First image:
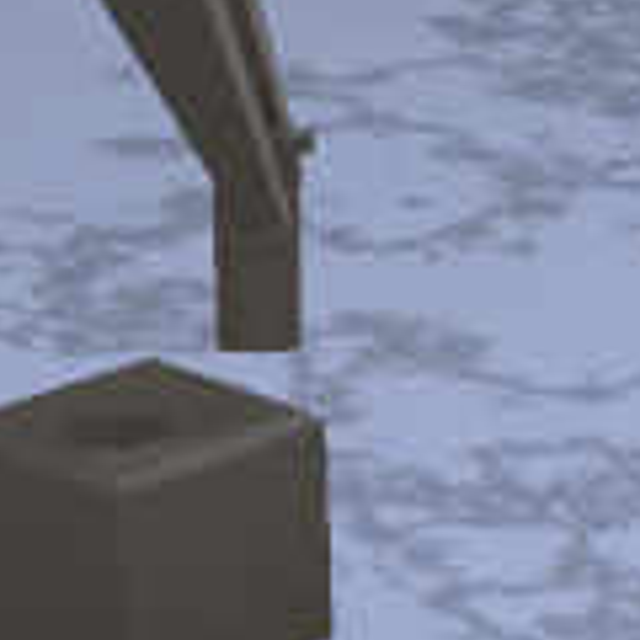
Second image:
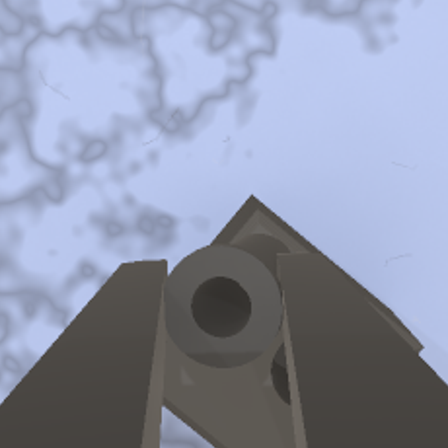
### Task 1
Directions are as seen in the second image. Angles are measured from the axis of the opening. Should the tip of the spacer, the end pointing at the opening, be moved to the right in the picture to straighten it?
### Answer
No
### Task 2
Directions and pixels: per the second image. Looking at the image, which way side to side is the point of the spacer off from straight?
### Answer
Right
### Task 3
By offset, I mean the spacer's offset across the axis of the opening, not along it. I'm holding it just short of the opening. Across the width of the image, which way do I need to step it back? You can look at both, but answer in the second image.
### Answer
To the right.
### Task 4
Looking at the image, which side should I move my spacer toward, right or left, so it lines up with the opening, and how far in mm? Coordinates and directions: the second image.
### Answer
Right, 8.2 mm
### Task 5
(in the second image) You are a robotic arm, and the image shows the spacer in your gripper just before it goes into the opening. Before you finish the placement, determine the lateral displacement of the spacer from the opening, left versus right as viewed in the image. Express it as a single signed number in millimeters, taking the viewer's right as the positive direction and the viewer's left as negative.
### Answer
-8.2 mm
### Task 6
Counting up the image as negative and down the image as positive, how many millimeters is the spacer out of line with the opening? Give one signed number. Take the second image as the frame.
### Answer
-16.5 mm
